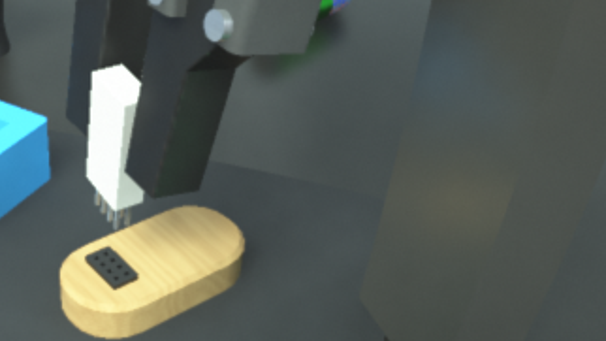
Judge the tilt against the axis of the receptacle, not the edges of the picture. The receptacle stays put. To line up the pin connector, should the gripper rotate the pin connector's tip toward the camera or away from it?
Rotate the tip 6° toward the camera.
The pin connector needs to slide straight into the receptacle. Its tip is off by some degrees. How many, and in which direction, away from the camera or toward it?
6 degrees, away from the camera.
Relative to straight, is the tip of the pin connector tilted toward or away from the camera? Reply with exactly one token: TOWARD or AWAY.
AWAY
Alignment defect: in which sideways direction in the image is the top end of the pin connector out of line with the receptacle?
Right
